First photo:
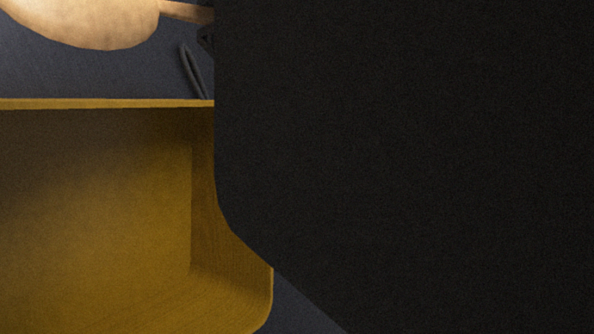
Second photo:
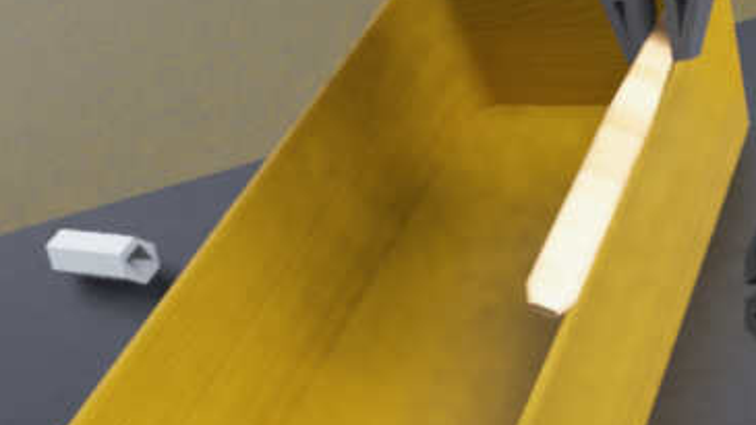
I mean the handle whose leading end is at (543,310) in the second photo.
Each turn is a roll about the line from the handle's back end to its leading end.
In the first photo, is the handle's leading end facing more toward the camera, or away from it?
away
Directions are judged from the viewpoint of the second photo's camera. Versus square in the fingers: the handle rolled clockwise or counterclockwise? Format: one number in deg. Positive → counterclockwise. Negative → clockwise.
-25.0
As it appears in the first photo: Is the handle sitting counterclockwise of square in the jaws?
yes
